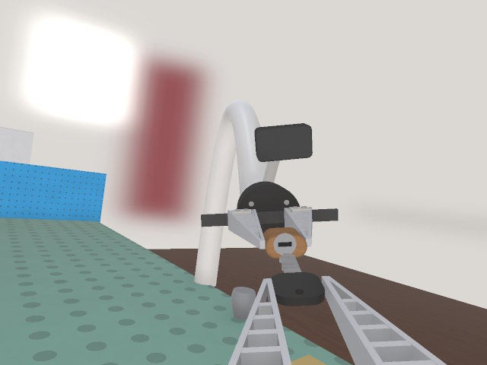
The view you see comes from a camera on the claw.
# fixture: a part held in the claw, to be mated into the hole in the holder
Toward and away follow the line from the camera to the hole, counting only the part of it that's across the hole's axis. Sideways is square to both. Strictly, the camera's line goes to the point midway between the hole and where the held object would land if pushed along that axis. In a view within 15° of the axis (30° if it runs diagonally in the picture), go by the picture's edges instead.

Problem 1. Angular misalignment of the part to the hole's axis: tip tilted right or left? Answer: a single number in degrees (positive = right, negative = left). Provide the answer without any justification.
4

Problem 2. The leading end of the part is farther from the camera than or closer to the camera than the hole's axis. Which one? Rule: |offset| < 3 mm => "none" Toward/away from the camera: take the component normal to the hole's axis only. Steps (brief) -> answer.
Tip at [285, 255], hole at [284, 244]
Gap along the axis ≈ 33.1 mm
Pushed straight in, it lands at [277, 240]
Its miss has a component of 7.1 px closer to the camera
Scale that way ≈ 1.52 px/mm
Offset = 7.1 / 1.52 = 4.7 mm
Answer: closer

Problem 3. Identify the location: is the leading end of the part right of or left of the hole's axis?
left

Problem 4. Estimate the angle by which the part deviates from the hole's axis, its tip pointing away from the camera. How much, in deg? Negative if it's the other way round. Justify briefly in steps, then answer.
If it were straight, the part would be seen about 19° from end-on
It's seen about 25° from end-on
Its back end leans 25 - 19 = 6° farther from the camera, so its tip points closer to the camera
Answer: -6

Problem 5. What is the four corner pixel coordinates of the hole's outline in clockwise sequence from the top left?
[277, 242], [291, 241], [291, 246], [278, 246]

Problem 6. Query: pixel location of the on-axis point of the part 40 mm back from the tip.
[299, 294]

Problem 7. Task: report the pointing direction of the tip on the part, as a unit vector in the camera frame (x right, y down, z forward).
[-0.01, -0.18, 0.98]

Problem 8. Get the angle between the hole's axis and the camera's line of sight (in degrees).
17 deg

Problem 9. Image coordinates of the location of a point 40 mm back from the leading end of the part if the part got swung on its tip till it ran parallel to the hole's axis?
[300, 283]
